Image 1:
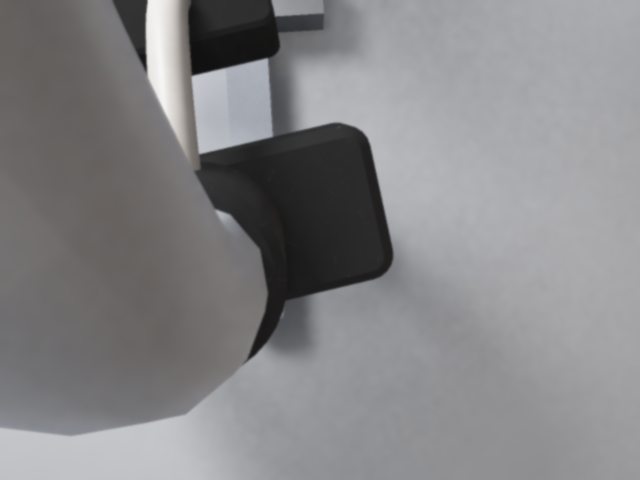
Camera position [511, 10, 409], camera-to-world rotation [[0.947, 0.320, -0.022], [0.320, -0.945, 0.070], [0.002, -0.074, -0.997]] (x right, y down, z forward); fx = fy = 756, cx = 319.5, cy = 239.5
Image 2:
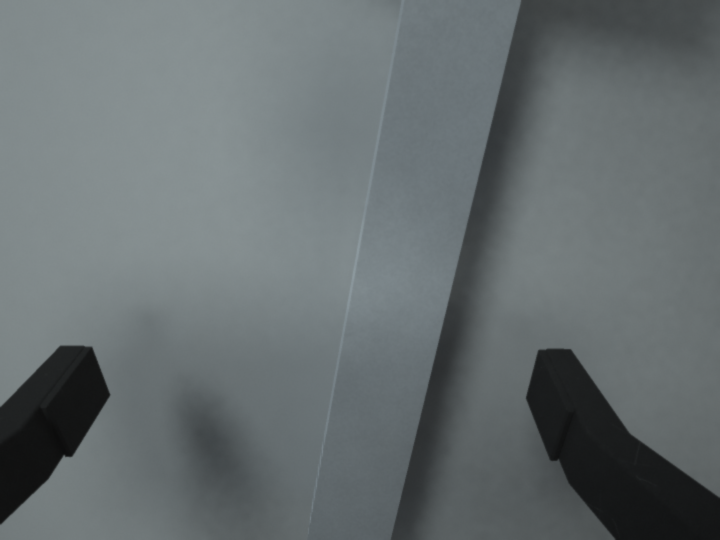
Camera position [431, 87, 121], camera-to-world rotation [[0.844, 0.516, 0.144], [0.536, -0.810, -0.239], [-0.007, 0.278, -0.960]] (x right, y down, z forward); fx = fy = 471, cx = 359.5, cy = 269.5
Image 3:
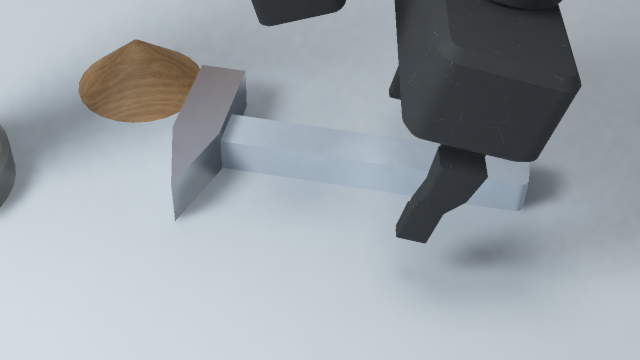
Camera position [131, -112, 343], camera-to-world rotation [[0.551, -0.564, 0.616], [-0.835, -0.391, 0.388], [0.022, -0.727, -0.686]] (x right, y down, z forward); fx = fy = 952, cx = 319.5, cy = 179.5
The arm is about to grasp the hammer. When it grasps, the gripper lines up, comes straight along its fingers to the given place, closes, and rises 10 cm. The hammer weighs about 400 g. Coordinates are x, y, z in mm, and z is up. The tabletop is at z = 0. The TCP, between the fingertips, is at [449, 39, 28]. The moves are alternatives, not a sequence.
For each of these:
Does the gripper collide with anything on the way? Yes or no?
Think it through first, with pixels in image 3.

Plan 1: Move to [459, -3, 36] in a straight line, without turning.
Path of the gripper's tip: [405, 160] to [494, 170]
Height above the table: 28 mm to 36 mm
Nothing is in the way.
Answer: No

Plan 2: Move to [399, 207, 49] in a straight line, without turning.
Path of the gripper's tip: [405, 160] to [77, 58]
Height above the table: 28 mm to 49 mm
Nothing is in the way.
Answer: No

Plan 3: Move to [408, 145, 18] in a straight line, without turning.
Path of the gripper's tip: [405, 160] to [186, 140]
Height above the table: 28 mm to 18 mm
After 82 mm, a finger hits the hammer at [242, 78].
Answer: Yes

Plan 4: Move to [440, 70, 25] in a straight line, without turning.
Path of the gripper's tip: [405, 160] to [342, 150]
Height above the table: 28 mm to 25 mm
Nothing is in the way.
Answer: No
